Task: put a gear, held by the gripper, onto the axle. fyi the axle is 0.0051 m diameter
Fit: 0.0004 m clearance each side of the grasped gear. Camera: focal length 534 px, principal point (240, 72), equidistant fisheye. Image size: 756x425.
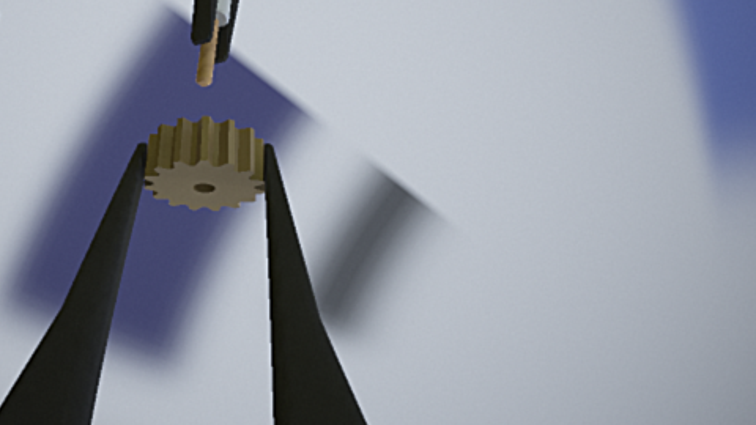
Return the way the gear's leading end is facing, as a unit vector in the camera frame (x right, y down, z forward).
[0.01, -0.80, 0.60]

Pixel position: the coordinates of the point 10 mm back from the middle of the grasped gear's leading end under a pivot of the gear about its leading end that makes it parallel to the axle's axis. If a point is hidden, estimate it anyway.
(202, 179)

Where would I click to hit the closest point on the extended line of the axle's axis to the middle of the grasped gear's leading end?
(193, 159)

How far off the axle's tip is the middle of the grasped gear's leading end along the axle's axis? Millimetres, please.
26.8 mm

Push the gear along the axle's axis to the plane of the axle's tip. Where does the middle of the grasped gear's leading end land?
(215, 68)

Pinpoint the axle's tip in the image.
(203, 83)

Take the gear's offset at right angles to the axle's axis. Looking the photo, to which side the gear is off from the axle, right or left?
Right

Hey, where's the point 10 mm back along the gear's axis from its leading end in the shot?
(204, 179)

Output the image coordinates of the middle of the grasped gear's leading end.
(206, 146)

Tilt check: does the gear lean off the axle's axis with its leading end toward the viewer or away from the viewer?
away

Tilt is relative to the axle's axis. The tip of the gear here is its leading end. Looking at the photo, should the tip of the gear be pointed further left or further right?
It should be pointed further right.

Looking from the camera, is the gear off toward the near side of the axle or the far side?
Near side

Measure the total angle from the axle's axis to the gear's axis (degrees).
4
